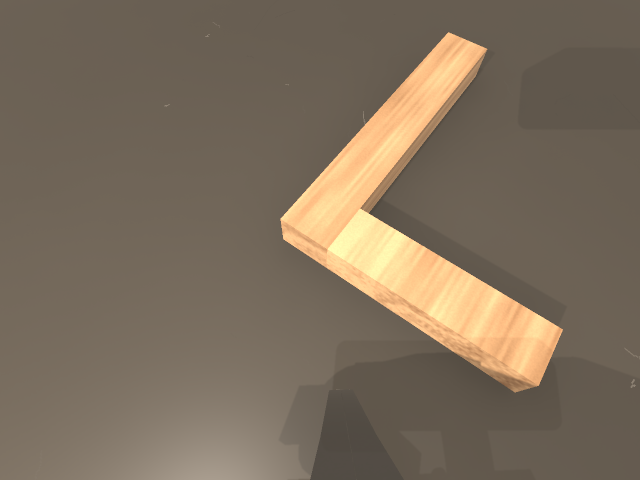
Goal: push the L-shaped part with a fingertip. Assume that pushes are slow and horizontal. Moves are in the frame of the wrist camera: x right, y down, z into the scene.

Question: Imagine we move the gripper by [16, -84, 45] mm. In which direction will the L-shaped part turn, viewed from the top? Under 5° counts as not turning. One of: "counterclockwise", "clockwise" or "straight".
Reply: clockwise

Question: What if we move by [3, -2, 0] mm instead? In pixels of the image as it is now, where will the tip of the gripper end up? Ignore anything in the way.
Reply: [348, 386]

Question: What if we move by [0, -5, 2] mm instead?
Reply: [340, 376]
